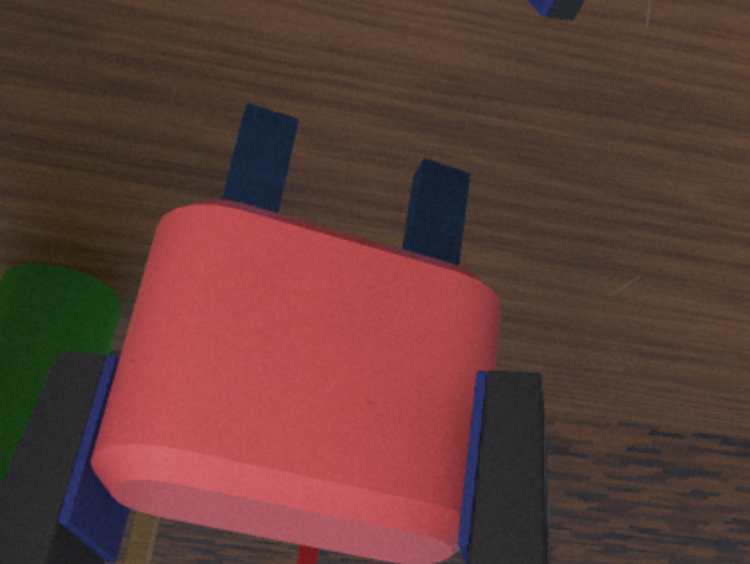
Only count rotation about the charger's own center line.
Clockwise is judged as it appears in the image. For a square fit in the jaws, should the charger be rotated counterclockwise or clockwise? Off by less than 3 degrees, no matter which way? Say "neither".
counterclockwise

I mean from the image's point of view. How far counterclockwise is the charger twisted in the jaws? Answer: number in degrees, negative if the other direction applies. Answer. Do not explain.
-26.3

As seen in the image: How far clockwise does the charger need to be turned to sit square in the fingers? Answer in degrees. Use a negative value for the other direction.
-26.3
